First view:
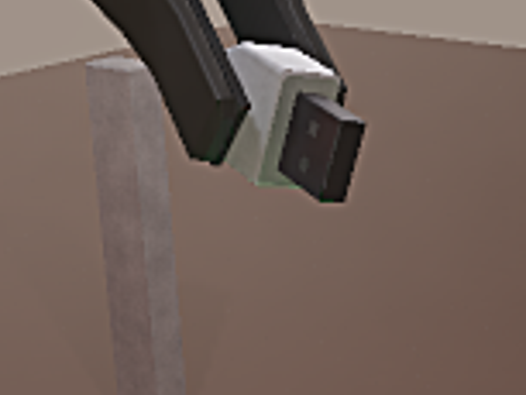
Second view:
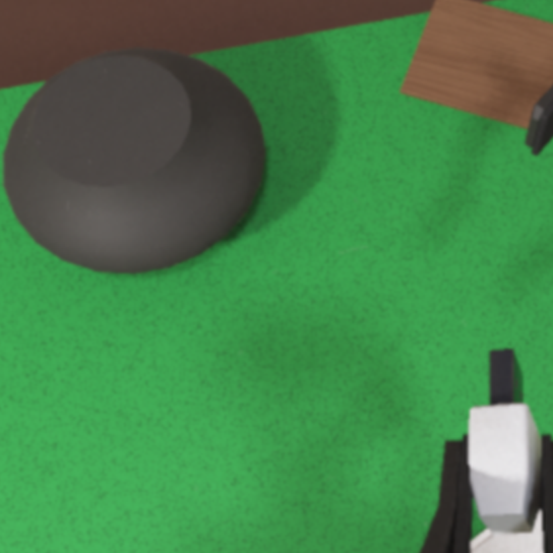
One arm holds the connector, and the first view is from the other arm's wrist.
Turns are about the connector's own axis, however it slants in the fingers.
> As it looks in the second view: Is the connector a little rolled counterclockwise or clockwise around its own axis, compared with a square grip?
counterclockwise

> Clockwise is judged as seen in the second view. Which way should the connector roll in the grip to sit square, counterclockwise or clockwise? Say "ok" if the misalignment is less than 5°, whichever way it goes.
clockwise
